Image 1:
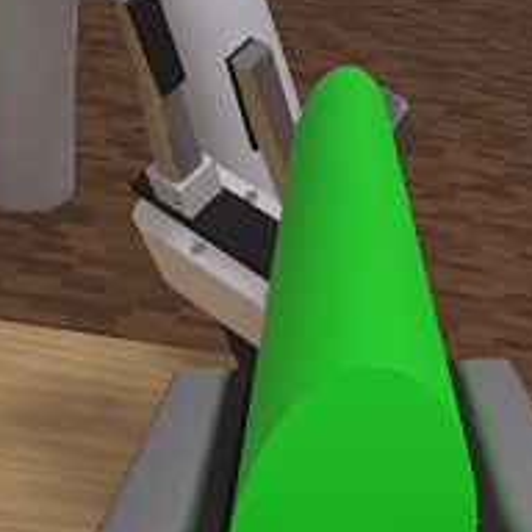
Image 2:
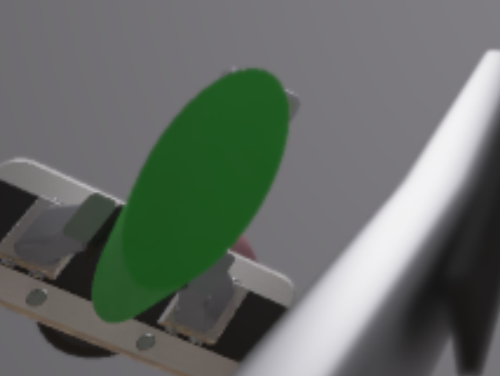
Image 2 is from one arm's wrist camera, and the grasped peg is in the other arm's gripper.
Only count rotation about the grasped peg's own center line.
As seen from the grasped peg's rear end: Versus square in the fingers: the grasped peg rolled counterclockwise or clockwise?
Clockwise

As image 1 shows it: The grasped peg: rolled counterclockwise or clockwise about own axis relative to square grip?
Clockwise

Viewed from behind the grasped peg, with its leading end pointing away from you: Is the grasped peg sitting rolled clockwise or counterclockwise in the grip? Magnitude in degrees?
Clockwise, 9.1 degrees

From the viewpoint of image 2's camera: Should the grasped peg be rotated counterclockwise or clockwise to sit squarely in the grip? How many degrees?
Clockwise, 9.1 degrees
